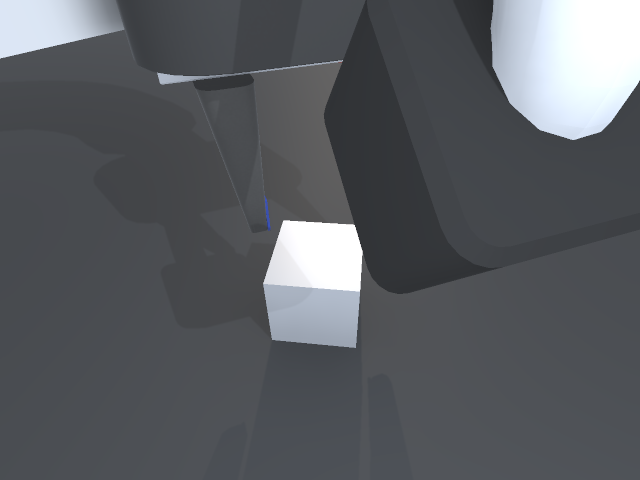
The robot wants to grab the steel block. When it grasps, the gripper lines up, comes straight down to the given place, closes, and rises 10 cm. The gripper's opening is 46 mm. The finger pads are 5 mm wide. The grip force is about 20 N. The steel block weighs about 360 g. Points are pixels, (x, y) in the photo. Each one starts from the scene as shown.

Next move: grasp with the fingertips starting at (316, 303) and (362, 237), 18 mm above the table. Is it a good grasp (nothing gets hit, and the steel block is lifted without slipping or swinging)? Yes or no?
No

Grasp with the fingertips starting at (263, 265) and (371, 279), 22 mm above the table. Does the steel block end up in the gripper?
Yes.

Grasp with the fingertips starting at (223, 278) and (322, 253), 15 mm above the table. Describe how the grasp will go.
A finger hits the steel block on the way in.

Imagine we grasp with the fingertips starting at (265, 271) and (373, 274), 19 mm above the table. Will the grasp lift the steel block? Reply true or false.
true

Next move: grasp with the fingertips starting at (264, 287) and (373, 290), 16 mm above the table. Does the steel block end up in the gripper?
Yes

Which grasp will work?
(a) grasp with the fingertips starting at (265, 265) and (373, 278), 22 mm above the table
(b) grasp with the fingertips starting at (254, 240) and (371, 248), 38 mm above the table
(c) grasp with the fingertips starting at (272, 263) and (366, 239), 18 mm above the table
(a)

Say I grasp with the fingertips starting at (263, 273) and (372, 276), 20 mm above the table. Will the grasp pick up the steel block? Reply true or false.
true

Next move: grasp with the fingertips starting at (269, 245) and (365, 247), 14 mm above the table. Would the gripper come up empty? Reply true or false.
true

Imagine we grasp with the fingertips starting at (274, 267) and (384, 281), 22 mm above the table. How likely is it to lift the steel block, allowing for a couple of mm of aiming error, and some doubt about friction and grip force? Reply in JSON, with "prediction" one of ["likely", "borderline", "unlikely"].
{"prediction": "borderline"}

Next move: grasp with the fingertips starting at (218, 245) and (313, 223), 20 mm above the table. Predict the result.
The fingers miss it, and close on air.

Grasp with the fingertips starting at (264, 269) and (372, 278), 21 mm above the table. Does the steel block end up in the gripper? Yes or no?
Yes
